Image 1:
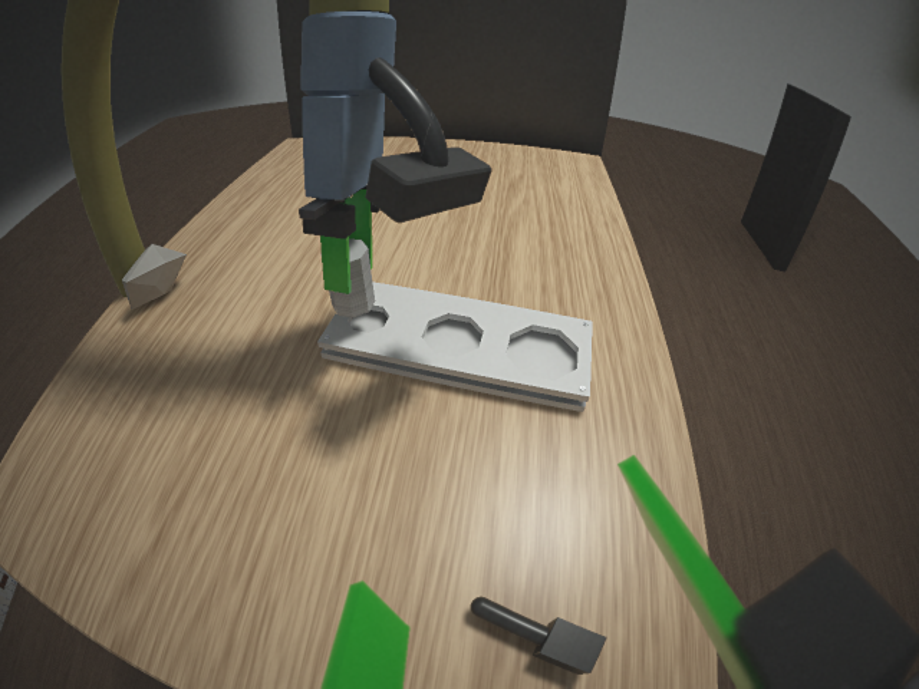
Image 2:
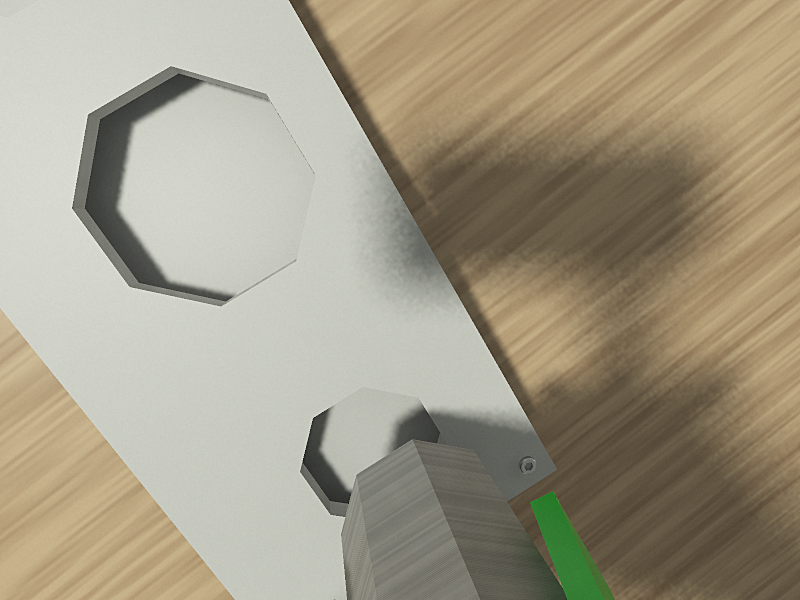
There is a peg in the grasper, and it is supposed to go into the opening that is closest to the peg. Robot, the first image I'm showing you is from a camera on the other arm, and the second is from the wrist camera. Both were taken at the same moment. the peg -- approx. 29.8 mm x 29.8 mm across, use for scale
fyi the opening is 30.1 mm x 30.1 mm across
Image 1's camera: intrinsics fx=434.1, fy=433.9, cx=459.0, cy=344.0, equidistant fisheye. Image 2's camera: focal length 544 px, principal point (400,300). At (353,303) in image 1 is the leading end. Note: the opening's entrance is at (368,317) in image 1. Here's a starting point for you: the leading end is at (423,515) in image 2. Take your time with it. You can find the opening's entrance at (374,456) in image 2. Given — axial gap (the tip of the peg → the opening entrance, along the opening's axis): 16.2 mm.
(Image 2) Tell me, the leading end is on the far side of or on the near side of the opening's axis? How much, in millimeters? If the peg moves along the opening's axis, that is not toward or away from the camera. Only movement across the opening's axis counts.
7 mm to the far side
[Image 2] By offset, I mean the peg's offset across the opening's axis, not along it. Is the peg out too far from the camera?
Yes
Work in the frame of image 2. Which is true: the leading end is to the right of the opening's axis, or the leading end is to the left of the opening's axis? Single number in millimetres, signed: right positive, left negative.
6
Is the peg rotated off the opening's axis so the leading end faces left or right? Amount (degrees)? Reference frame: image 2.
0°
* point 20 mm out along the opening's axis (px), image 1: (365,297)
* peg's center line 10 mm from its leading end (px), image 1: (351,292)
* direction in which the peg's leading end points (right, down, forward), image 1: [-0.02, 0.70, 0.71]
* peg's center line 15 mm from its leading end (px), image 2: (441,566)
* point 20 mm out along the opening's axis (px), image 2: (385,506)
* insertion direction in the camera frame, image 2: [-0.15, -0.17, 0.97]
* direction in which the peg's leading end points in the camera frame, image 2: [-0.16, -0.18, 0.97]
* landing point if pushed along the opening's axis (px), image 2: (409,474)
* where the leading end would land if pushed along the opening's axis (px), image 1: (356,319)
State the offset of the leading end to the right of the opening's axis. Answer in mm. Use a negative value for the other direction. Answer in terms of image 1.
-9
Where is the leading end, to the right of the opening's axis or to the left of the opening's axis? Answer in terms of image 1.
left
